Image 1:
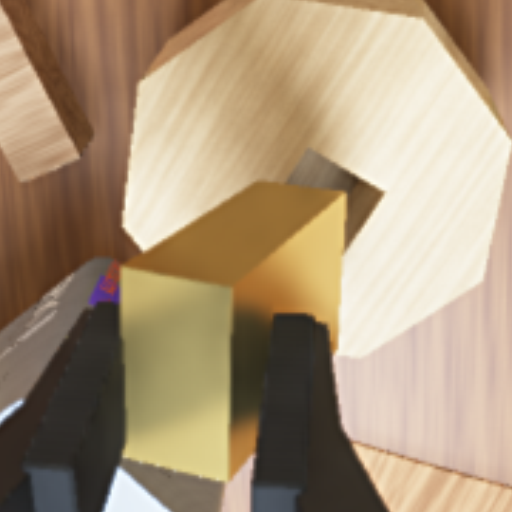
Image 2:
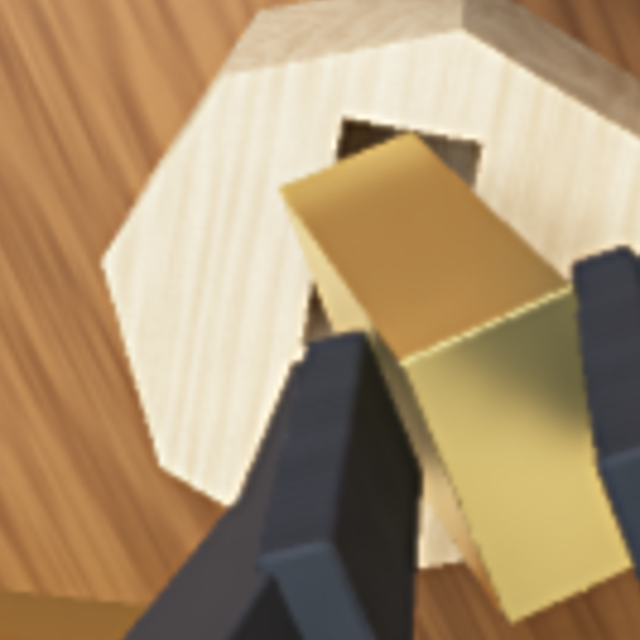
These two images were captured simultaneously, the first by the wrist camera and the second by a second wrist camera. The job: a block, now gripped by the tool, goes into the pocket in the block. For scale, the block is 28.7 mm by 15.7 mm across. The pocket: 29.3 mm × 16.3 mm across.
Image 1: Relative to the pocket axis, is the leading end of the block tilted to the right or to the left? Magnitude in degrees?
17.1 deg right
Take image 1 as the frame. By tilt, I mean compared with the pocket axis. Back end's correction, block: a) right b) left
a
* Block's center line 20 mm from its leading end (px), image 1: (256, 304)
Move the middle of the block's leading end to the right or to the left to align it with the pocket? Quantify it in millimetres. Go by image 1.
0.6 mm right
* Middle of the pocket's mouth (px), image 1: (304, 234)
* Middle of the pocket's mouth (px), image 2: (390, 247)
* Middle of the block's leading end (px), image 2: (388, 272)
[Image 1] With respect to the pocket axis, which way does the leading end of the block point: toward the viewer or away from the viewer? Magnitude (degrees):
4.4 deg away
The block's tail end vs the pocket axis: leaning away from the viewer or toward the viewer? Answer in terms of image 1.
Toward
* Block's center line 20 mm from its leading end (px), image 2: (440, 338)
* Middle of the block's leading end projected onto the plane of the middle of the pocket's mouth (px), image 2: (392, 238)
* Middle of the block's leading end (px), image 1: (298, 265)
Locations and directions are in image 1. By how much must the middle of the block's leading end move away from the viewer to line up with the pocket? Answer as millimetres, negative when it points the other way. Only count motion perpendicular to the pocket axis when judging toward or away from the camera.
-1.1
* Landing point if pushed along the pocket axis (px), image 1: (301, 239)
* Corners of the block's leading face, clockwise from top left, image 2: (276, 186), (411, 131), (493, 352), (365, 408)
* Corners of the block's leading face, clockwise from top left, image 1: (258, 179), (346, 191), (338, 349), (253, 334)
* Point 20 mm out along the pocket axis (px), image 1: (300, 281)
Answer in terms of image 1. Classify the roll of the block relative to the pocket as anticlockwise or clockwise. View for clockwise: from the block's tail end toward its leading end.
Anticlockwise
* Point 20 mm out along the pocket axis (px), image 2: (381, 311)
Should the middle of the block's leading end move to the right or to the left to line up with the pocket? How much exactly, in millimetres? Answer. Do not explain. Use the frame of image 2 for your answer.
0.1 mm left
